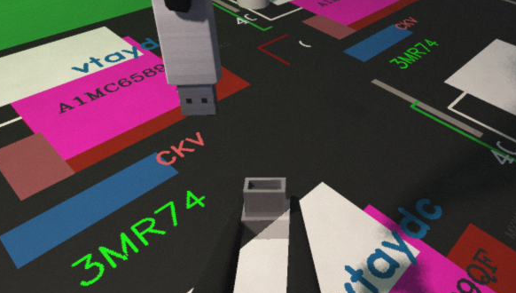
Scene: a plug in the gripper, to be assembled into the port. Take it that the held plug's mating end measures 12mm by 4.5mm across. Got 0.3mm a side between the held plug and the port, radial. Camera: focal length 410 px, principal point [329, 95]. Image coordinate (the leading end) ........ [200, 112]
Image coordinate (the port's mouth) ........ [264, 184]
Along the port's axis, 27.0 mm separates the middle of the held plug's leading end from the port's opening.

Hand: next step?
Tilt the plug's tail end 9° toward the camera, pivoting on its leading end. Twist it 3° counterclockwise, as seen from its tail end. Move the plug 20.0 mm right and 12.3 mm toward the camera. Then guide it straight in.
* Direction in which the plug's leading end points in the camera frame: [0.03, 0.92, 0.39]
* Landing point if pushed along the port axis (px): [209, 170]
